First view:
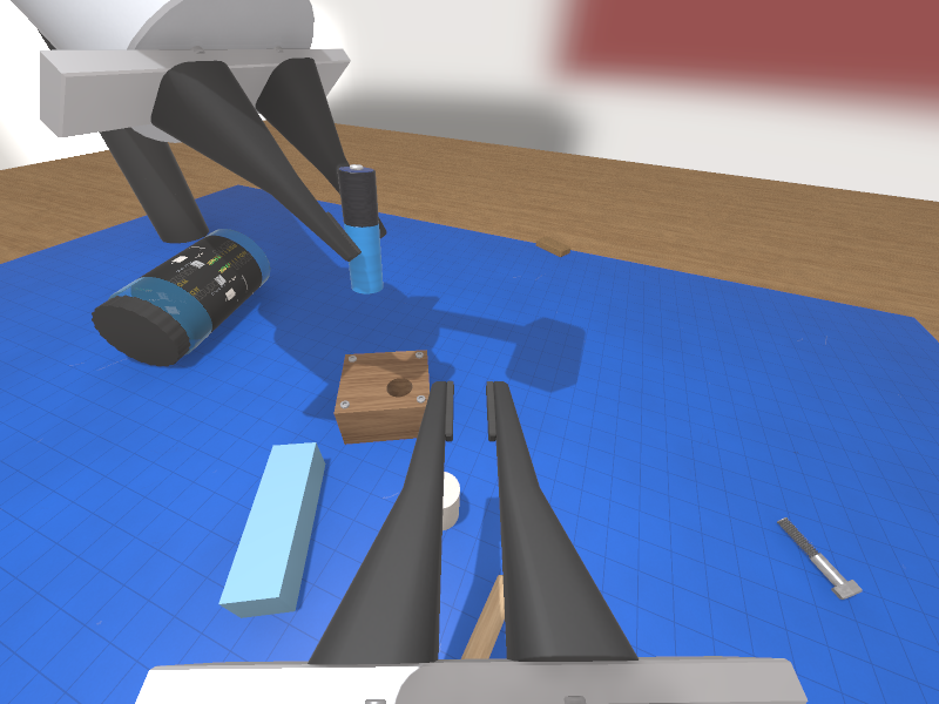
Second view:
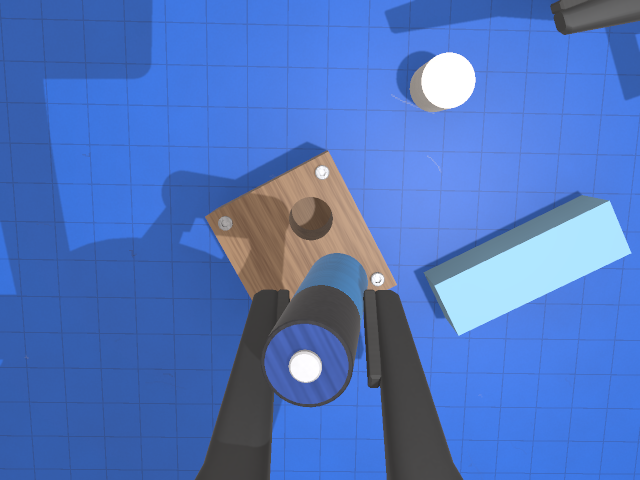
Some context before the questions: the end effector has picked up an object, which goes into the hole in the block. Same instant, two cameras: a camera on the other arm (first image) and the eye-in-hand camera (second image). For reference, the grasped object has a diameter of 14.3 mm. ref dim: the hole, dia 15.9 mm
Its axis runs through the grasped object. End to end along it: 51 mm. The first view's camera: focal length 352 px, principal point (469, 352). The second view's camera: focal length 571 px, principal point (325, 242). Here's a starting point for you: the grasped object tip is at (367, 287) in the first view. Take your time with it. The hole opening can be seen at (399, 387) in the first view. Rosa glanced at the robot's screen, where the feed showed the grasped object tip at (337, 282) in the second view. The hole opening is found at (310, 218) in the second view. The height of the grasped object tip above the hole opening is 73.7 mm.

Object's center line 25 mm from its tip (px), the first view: (362, 234)
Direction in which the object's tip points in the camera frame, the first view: [-0.08, 0.82, 0.56]
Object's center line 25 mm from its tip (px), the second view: (325, 314)
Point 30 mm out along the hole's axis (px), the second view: (310, 231)
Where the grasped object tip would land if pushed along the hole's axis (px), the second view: (330, 233)
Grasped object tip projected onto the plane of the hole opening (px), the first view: (386, 392)

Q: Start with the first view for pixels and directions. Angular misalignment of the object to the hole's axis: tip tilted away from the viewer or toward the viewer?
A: Toward

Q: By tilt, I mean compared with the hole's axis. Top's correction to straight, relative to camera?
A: 6.6° toward the camera.

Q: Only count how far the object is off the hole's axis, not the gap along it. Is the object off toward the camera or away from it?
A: toward

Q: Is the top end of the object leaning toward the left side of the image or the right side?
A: Right side
